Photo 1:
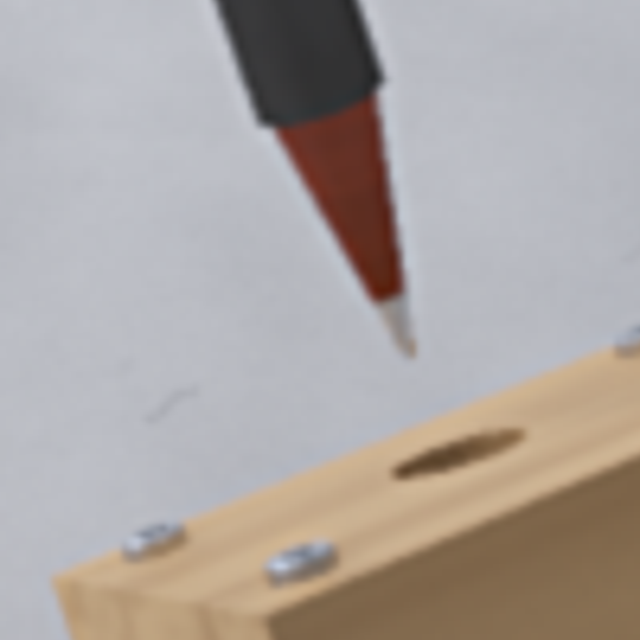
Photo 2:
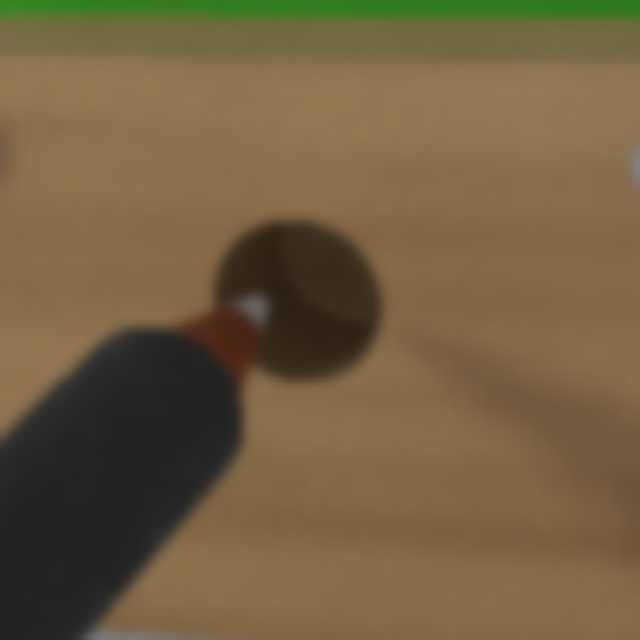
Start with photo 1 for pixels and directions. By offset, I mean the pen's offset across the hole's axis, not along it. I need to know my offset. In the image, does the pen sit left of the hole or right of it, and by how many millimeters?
Left of it, 1 mm
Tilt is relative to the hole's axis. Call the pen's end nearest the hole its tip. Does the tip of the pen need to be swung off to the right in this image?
No.
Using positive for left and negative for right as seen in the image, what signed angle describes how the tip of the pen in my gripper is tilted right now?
-2°
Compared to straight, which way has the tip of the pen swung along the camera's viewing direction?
Away from the camera
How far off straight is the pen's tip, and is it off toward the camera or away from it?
10°, away from the camera
